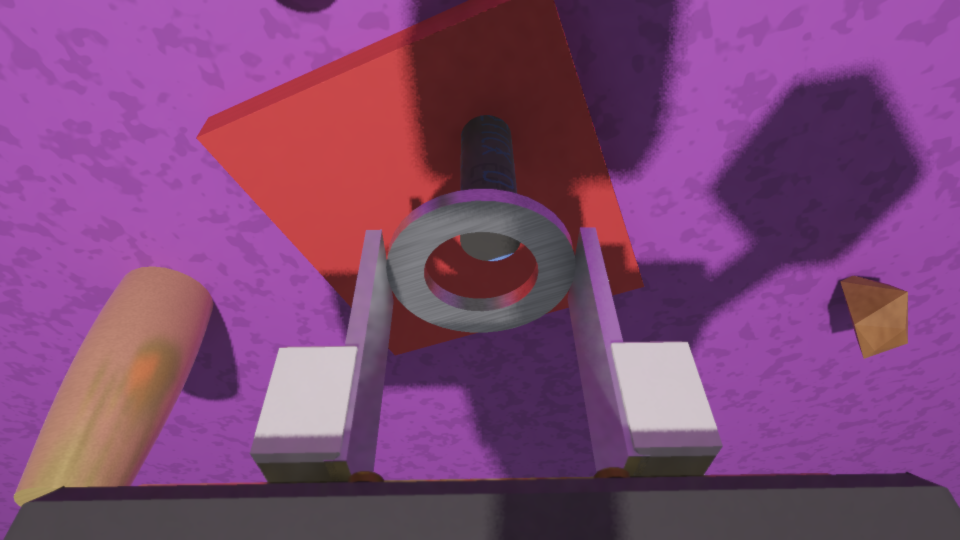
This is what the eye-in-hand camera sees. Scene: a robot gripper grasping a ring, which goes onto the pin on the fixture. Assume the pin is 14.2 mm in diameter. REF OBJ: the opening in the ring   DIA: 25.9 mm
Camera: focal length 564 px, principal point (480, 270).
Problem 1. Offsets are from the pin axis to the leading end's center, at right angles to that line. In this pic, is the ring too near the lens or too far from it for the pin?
Too far
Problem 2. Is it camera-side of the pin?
No.
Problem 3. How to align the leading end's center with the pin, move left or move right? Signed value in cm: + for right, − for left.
0.25
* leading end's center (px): (480, 261)
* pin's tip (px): (490, 239)
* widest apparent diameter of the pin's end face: 62 px
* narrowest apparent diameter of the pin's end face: 45 px
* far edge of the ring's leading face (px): (483, 319)
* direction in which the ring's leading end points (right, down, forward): [-0.02, -0.72, 0.70]
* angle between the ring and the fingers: 0 deg
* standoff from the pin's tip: 0.30 cm
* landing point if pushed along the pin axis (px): (480, 252)
